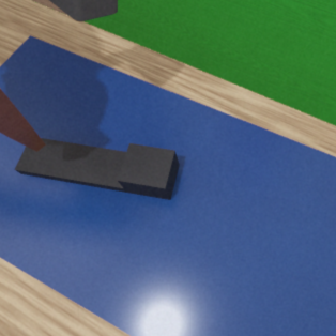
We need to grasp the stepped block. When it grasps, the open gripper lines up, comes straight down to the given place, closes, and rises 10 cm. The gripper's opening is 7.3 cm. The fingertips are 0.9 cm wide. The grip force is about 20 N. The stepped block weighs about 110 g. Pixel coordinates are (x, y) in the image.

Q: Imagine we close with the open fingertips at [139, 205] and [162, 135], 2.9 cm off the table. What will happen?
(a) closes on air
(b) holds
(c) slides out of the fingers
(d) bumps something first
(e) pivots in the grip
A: b
